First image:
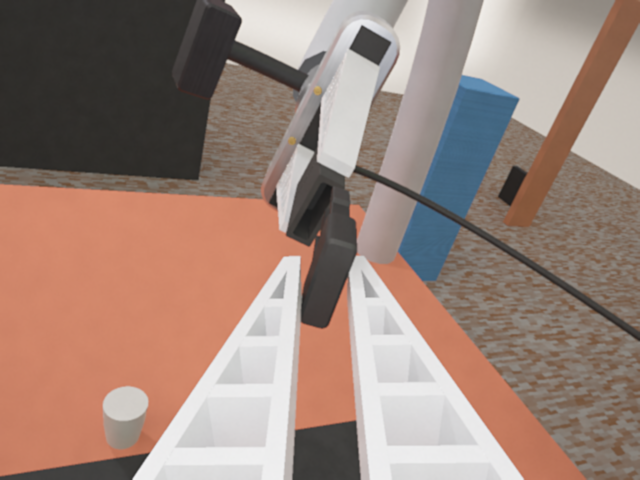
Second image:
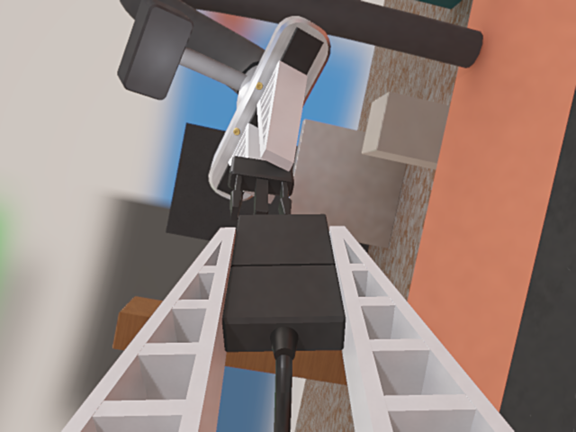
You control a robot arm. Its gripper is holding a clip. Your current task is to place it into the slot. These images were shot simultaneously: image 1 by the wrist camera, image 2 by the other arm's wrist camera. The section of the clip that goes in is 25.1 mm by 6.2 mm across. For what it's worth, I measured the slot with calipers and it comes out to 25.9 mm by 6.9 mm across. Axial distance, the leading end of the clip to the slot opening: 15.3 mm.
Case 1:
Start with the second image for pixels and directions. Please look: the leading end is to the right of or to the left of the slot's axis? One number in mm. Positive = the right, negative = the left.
-8

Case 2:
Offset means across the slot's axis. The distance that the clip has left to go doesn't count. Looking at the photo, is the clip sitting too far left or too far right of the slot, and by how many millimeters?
Too far left, 8 mm

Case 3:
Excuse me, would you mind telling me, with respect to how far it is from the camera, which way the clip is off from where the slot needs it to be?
Too far from the camera

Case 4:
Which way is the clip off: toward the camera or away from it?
Away from the camera, 4 mm.

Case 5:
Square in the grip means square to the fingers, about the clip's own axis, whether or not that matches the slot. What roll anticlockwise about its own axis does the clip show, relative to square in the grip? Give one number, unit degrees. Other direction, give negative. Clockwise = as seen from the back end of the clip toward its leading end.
-18

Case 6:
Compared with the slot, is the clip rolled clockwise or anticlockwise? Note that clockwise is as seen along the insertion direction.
anticlockwise

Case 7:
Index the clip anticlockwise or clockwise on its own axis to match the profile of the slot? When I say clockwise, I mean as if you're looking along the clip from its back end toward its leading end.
clockwise
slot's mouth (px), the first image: (314, 212)
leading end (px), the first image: (331, 216)
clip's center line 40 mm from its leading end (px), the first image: (327, 273)
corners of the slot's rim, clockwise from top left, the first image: (321, 181), (338, 189), (307, 241), (292, 233)
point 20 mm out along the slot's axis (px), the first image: (311, 236)
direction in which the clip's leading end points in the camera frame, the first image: [0.05, -0.45, 0.89]
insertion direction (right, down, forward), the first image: [0.05, -0.48, 0.88]
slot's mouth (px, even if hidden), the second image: (282, 228)
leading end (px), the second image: (260, 217)
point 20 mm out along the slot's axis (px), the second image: (282, 203)
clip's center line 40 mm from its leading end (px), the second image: (261, 174)
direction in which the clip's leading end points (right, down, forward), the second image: [0.05, 0.49, -0.87]
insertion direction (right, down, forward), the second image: [0.02, 0.48, -0.88]
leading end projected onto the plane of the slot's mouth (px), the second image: (259, 238)
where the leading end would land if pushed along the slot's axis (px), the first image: (332, 199)

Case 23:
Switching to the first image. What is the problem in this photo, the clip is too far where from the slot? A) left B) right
B
